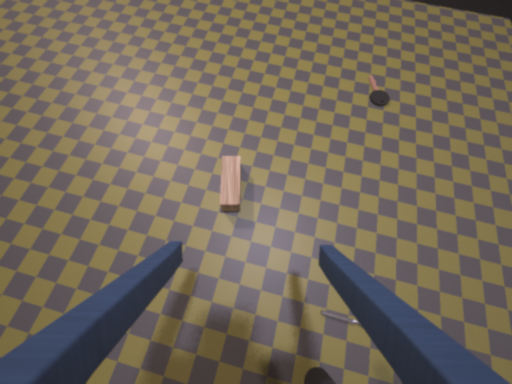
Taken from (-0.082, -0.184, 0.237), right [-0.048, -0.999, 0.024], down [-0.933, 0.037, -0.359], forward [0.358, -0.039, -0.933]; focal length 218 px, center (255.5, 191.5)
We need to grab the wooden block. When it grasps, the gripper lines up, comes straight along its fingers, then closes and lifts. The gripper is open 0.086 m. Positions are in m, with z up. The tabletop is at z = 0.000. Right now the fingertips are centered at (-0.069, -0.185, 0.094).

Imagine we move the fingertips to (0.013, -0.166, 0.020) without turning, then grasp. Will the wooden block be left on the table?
No

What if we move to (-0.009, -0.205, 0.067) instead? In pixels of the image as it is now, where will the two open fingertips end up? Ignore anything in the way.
(221, 181) and (322, 184)

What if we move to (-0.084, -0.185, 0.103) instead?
(176, 279) and (327, 282)

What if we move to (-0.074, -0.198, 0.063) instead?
(212, 263) and (325, 266)

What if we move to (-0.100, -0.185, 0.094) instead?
(178, 307) and (327, 310)

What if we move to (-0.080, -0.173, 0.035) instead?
(187, 273) and (287, 275)

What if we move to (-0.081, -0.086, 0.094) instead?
(11, 280) and (157, 284)

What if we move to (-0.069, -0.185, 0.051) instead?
(198, 258) and (303, 260)

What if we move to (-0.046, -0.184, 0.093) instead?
(184, 216) and (311, 220)
